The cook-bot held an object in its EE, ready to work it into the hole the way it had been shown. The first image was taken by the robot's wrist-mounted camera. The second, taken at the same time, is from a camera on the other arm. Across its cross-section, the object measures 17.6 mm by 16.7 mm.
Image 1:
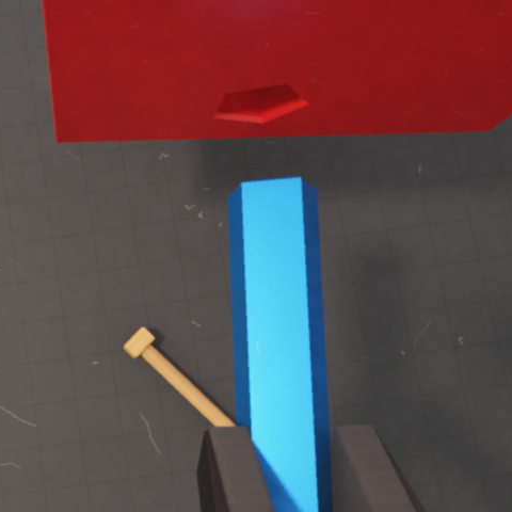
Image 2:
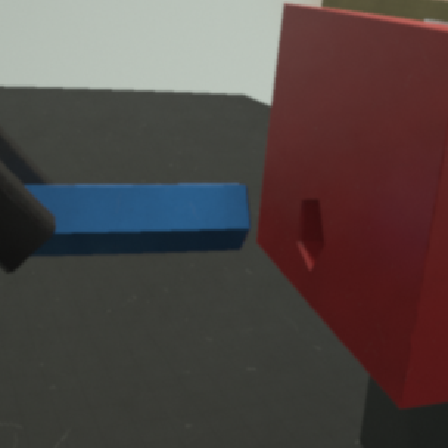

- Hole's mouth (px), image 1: (258,105)
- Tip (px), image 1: (271,187)
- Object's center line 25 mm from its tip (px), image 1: (276,310)
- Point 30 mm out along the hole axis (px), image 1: (265,243)
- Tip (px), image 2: (241,214)
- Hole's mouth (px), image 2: (310,231)
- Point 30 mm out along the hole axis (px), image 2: (199,231)
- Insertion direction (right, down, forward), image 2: [0.89, 0.02, 0.46]
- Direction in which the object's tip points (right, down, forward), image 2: [0.89, 0.00, 0.45]
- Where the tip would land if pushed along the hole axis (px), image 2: (312,214)
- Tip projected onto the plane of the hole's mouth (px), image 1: (266,95)

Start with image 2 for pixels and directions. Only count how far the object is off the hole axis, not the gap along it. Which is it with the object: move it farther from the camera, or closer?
Move it farther from the camera, 2 mm.

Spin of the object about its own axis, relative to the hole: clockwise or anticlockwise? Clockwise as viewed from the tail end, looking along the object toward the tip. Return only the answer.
Clockwise

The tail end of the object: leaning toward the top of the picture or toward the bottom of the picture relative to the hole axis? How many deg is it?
2 degrees down

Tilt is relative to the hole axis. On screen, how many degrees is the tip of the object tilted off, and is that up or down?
2°, up

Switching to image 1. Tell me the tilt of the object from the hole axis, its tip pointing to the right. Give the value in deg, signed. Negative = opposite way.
0
